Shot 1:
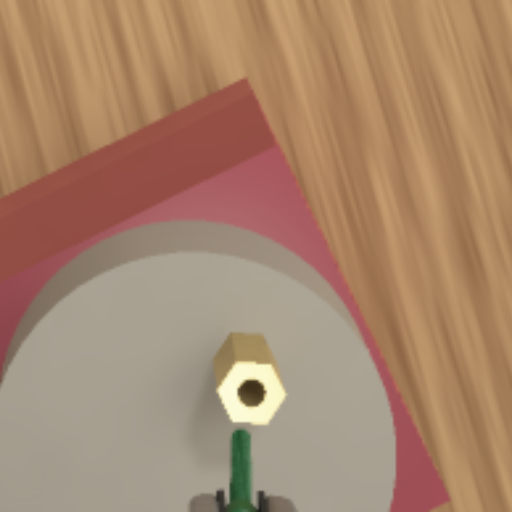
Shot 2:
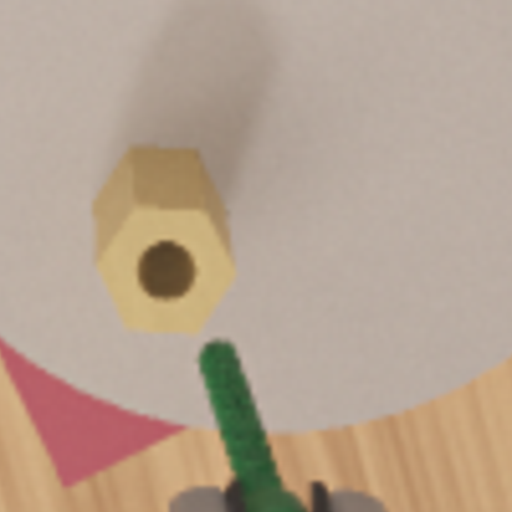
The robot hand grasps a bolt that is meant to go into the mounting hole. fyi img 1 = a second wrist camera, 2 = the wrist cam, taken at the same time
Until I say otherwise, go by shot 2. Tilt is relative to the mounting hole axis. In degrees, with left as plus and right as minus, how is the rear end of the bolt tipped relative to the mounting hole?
-5.0°
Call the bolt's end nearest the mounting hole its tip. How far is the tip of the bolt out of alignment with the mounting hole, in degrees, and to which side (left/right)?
5.0 degrees, left
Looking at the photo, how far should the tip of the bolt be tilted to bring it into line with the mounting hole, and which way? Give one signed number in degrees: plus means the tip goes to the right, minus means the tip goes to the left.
5.0°
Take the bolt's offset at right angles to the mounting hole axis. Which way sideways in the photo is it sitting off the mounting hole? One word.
right
